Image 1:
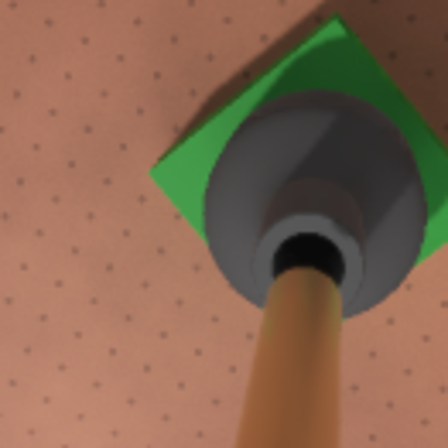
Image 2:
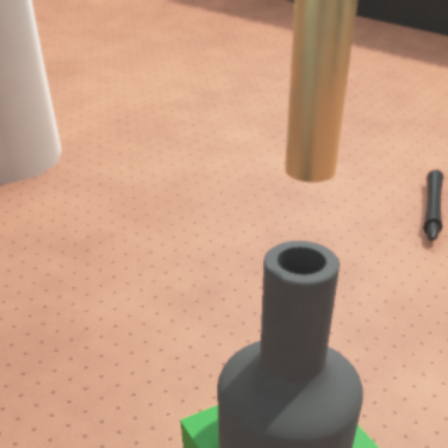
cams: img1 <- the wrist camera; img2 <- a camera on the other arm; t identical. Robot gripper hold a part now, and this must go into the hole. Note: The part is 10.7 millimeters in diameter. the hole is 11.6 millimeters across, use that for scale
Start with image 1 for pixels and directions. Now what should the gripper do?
It's lined up and straight, so slide it straight in.
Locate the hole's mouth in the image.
x=308, y=268
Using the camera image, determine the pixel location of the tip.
x=303, y=304
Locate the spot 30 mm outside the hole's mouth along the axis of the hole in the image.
x=302, y=319
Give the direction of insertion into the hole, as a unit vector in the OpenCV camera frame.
[0.10, -0.19, 0.98]
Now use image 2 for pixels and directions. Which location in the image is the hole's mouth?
x=301, y=260
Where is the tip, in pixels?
x=310, y=170
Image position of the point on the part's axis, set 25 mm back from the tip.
x=322, y=32
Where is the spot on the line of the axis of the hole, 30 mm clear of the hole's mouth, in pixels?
x=313, y=129
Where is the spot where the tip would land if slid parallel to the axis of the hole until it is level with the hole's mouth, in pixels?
x=302, y=260
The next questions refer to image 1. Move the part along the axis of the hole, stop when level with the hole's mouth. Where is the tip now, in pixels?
x=307, y=268
